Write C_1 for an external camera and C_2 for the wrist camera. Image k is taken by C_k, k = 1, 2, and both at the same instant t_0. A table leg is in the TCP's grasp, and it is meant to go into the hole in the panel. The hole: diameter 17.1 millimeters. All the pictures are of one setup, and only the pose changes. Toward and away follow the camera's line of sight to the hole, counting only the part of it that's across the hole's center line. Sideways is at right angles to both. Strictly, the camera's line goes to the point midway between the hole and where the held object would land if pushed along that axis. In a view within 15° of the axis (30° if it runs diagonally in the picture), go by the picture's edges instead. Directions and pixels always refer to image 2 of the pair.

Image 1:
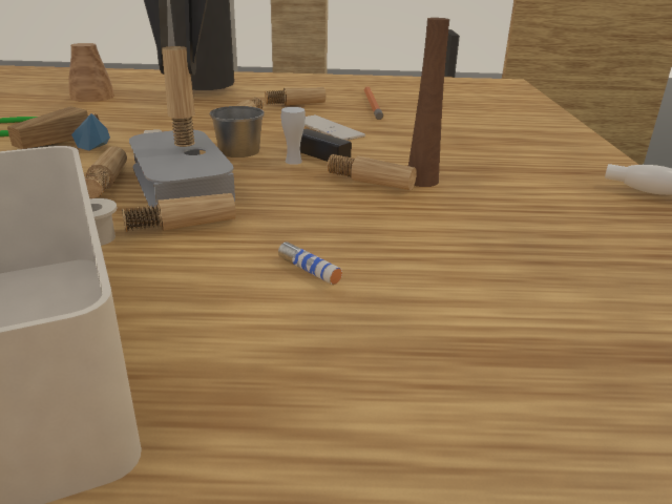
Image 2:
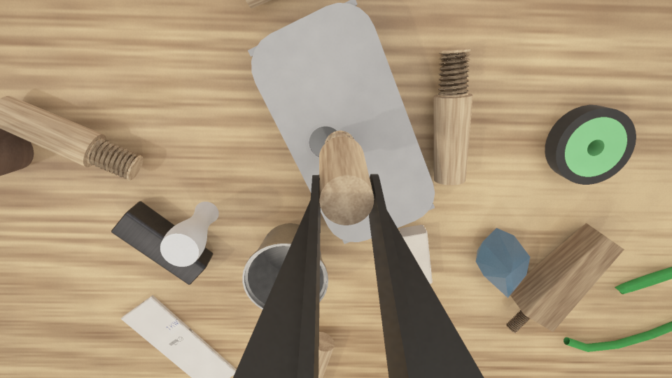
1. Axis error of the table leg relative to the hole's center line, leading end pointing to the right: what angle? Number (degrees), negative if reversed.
0
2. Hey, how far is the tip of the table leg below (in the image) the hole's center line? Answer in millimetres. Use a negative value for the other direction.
-0.1
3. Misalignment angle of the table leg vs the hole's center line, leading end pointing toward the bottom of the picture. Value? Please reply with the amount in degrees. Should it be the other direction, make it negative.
0
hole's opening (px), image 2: [325, 143]
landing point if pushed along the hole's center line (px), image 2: [339, 142]
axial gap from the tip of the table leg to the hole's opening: 5.6 mm

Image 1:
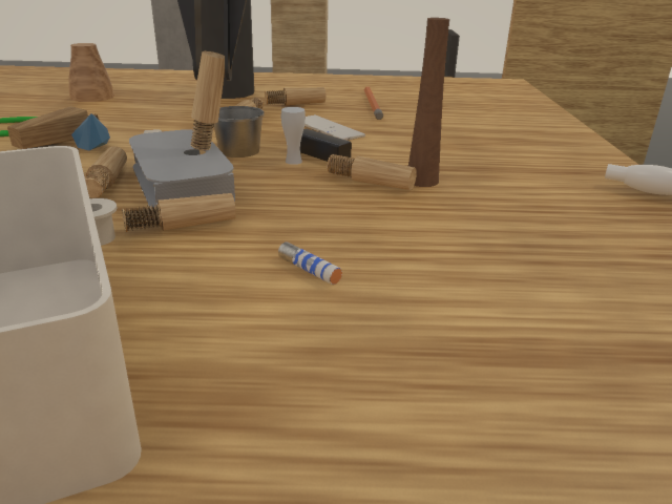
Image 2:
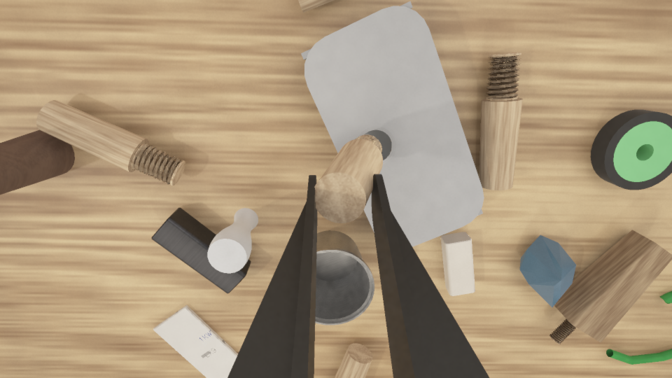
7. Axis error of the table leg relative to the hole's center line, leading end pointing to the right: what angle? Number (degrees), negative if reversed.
+13
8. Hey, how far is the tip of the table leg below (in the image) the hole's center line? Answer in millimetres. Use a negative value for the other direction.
+0.6
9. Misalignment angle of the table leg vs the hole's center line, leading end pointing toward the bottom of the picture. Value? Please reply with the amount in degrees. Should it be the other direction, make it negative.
0
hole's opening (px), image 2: [375, 147]
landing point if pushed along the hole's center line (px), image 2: [366, 148]
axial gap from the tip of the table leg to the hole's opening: 3.2 mm

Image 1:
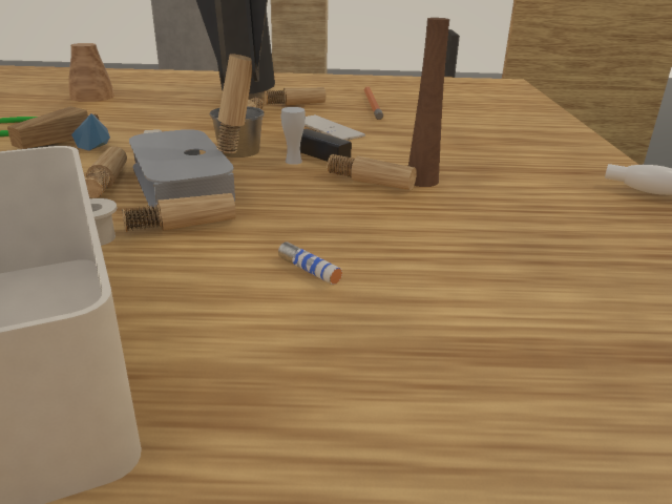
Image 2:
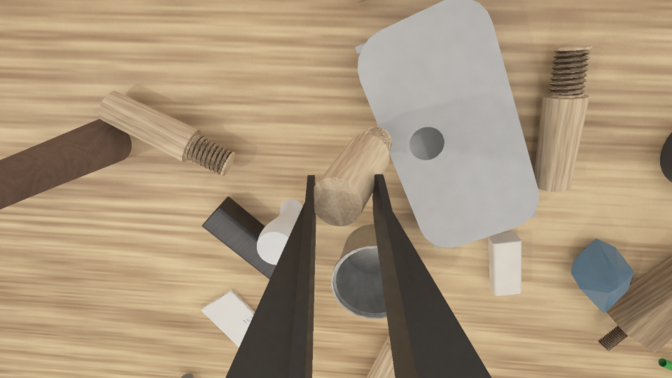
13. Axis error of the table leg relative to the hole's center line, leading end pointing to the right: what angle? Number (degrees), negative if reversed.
+12
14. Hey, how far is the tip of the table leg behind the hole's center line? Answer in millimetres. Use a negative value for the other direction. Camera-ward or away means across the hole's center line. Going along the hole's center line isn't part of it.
-10.8
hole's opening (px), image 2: [427, 144]
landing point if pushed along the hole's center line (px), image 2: [376, 140]
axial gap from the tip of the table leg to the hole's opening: 1.7 mm

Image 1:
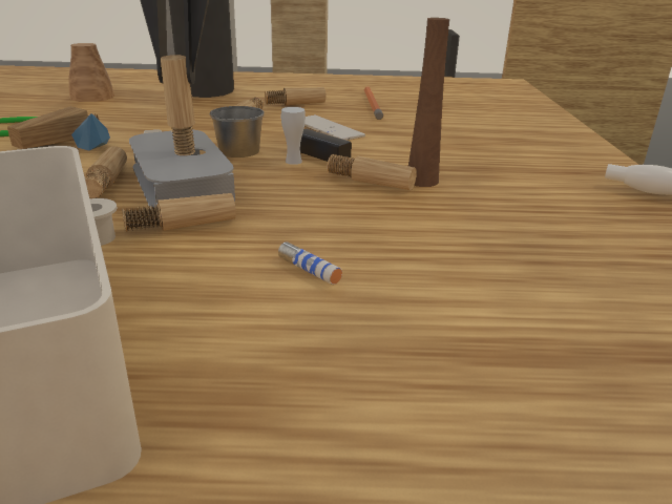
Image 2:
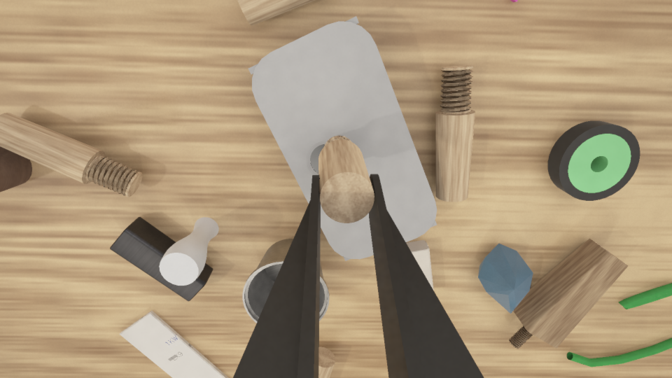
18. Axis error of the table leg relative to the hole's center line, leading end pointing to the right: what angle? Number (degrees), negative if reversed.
-1
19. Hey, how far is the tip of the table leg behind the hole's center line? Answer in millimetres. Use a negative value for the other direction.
-5.2
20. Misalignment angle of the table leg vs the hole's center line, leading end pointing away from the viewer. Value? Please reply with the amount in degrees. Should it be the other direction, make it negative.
+2
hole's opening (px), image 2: [326, 160]
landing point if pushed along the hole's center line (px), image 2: [338, 150]
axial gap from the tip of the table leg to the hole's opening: 0.5 mm
